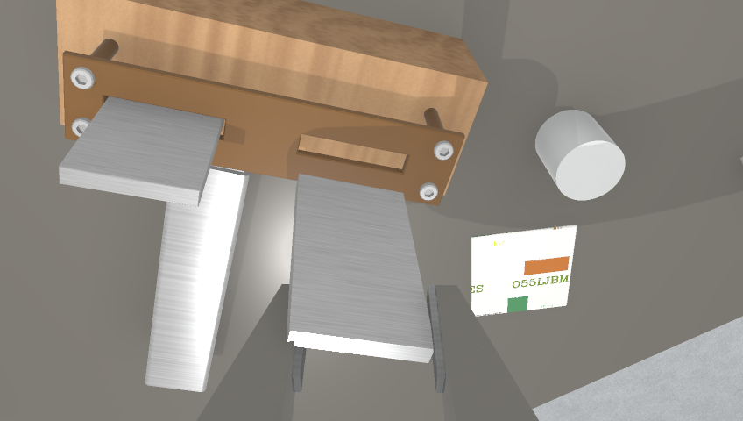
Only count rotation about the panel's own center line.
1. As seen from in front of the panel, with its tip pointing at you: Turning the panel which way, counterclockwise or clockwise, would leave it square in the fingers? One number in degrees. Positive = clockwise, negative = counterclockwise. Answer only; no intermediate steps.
14
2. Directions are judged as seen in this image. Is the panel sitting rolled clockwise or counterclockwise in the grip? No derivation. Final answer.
Clockwise
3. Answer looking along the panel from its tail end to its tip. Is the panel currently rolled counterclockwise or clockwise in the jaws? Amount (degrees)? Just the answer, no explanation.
14 degrees clockwise
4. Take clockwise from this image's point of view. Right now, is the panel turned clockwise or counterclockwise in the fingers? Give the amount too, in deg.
14 degrees clockwise
